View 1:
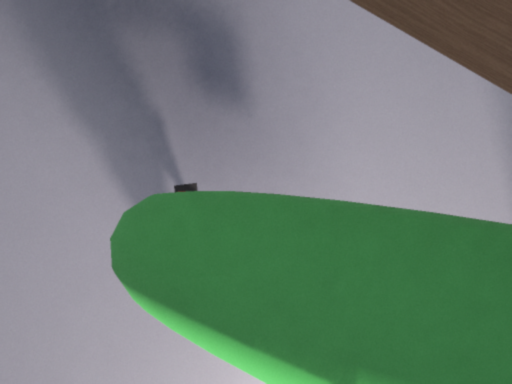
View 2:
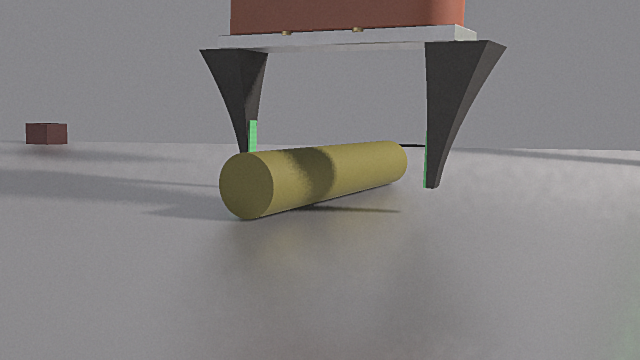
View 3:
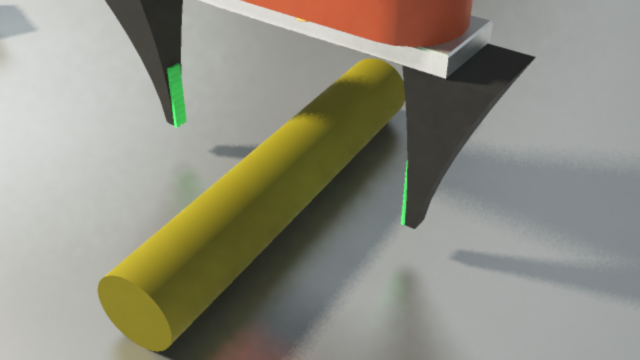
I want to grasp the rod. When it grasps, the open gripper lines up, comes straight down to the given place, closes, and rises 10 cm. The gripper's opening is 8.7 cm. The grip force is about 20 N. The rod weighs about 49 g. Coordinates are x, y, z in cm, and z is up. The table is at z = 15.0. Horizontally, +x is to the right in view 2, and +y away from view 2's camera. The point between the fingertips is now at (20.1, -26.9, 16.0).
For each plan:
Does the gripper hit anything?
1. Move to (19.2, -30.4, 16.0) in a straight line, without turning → No.
